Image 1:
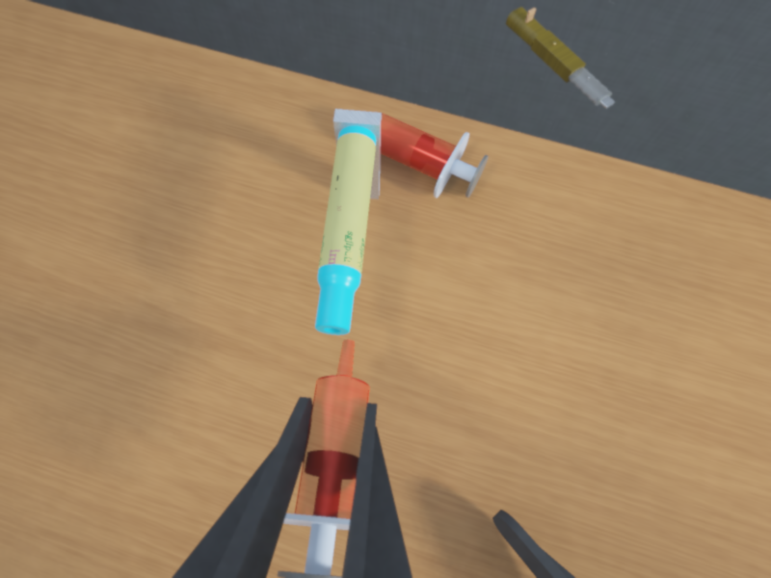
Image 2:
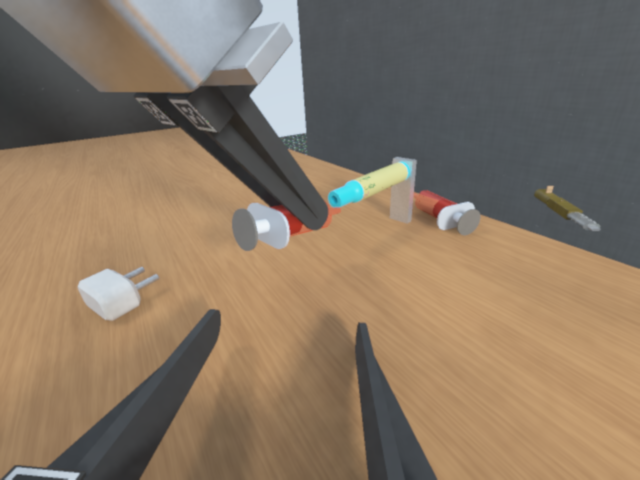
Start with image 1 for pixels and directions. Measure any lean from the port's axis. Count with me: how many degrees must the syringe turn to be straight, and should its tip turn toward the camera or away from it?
10.0 degrees, toward the camera.
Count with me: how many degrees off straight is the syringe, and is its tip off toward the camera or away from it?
10.0 degrees, away from the camera.
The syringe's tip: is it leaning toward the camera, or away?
away
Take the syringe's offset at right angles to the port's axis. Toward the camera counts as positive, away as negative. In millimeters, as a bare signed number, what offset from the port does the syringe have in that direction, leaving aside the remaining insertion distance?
-4.7
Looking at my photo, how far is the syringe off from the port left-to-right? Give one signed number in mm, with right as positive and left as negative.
+6.9 mm
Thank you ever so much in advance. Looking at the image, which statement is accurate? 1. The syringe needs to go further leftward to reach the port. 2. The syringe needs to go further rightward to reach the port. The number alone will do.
1
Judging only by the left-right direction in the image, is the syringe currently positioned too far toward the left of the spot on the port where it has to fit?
No
